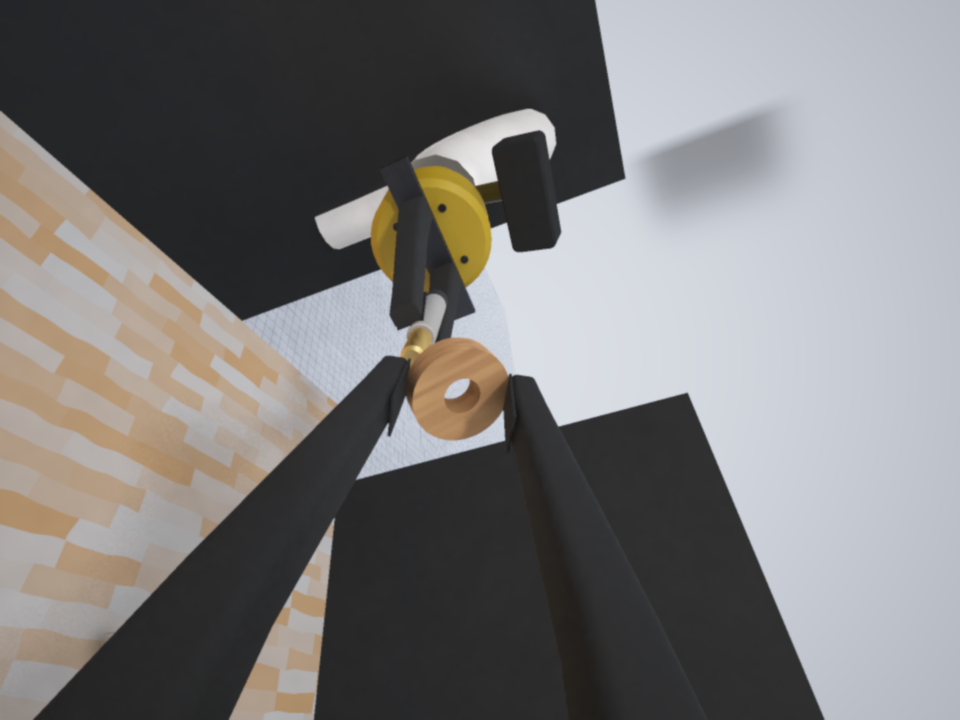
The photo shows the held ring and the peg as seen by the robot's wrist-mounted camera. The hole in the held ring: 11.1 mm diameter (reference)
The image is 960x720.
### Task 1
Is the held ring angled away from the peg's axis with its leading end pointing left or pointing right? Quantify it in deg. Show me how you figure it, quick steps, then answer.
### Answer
Leading end at (452, 382)
10 mm back along its center line: (463, 397)
If it were straight, that would be at (450, 396)
The difference has a component of 12.7 px right
At about 3.44 px/mm, that's 12.7 / 3.44 = 3.7 mm
Its tail end leans asin(3.7 / 10) = 22° that way, so its leading end points left
Answer: left, 22°

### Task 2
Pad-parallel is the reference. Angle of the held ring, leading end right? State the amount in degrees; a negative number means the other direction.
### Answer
-22

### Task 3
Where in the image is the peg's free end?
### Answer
(412, 358)

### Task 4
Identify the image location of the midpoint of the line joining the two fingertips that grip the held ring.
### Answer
(457, 382)

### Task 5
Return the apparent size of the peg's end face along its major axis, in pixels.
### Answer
18 px

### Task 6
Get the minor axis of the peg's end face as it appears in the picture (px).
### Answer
17 px

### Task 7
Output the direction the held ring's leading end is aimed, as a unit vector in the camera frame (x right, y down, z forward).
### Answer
[-0.35, -0.39, 0.85]

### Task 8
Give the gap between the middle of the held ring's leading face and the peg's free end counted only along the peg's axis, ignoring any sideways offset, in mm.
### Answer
14.6 mm

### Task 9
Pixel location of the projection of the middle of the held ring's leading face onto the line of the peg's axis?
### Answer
(405, 375)

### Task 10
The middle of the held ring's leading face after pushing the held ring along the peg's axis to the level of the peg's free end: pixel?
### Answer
(455, 365)
